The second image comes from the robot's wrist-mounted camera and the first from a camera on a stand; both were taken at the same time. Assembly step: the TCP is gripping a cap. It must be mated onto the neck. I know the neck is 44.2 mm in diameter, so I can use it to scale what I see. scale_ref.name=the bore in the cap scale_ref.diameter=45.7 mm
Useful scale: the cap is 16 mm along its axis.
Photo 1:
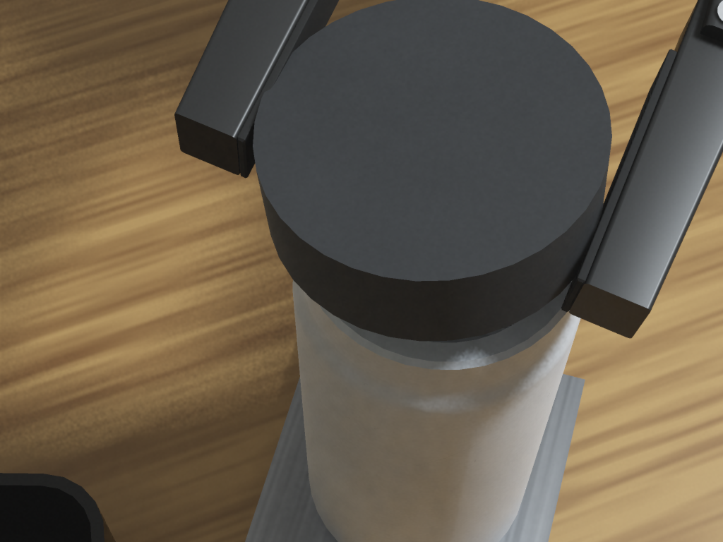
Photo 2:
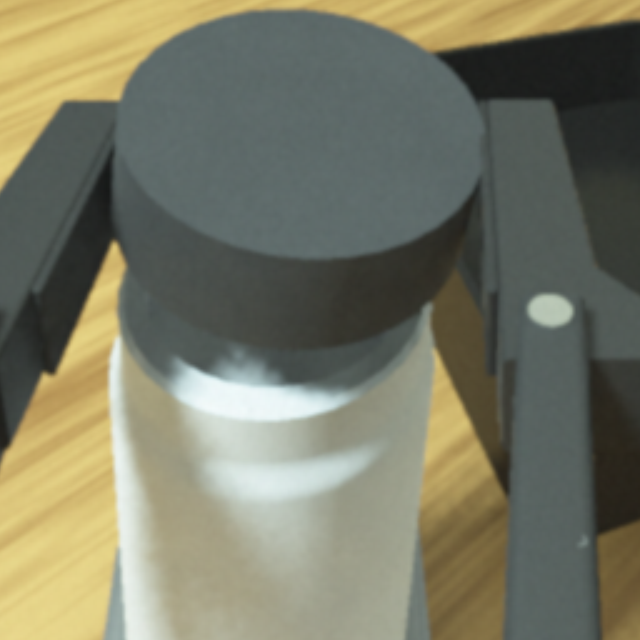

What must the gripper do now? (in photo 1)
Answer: Swing the cap's top 5 deg to the right and 4 deg nearer to the camera, pivoting on its lower end. Shift the cap 2.0 mm to the right and 1.0 mm further from the camera. Then push it straight on.
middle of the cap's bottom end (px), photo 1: (433, 196)
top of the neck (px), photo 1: (443, 235)
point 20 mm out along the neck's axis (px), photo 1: (451, 165)
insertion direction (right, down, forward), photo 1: [0.00, 0.47, 0.88]
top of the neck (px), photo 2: (277, 280)
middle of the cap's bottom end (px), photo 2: (293, 203)
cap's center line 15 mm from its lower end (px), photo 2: (305, 120)
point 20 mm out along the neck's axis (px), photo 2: (280, 169)
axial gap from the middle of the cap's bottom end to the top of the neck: 12.9 mm
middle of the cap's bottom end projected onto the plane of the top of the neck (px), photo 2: (290, 272)
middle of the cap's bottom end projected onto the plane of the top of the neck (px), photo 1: (429, 239)
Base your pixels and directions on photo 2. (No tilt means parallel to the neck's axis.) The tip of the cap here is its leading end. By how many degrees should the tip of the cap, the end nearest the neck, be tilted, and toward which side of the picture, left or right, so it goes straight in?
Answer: 5° to the right
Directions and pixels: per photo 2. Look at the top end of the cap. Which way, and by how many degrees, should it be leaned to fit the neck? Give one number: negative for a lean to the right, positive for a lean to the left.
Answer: +5°
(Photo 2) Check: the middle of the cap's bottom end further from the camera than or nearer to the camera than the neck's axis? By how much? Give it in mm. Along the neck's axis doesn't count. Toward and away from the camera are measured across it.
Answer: further, 1.4 mm
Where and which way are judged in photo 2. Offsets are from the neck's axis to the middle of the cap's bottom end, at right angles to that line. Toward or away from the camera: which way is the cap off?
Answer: Away from the camera
